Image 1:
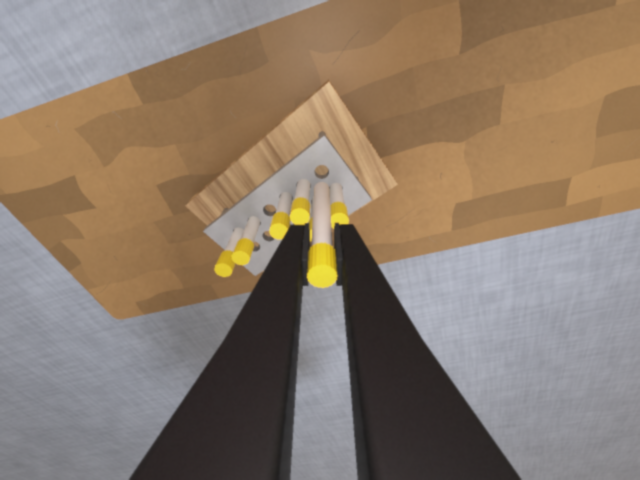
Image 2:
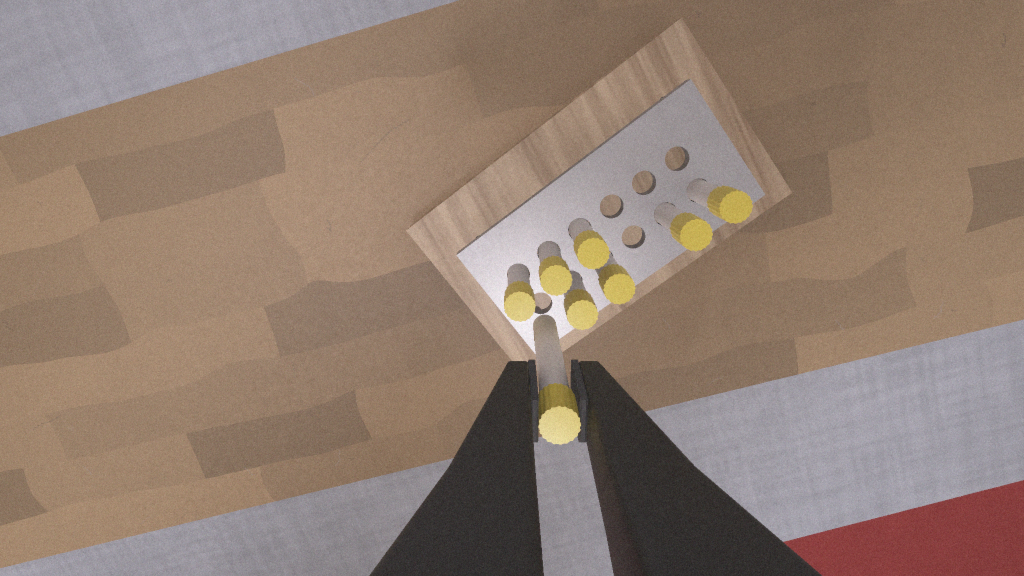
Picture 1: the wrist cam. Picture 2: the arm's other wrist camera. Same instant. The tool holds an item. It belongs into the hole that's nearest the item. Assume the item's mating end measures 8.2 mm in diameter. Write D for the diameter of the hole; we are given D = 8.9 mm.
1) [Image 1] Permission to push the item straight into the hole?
Yes. It's lined up and straight, so guide it straight in.
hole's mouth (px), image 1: (321, 171)
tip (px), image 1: (321, 188)
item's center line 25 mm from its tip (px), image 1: (321, 209)
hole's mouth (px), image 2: (540, 303)
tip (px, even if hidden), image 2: (544, 324)
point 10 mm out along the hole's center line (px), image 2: (542, 311)
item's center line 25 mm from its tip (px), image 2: (548, 351)
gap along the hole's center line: 24.7 mm
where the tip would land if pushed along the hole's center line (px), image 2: (541, 303)
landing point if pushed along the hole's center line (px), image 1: (321, 171)
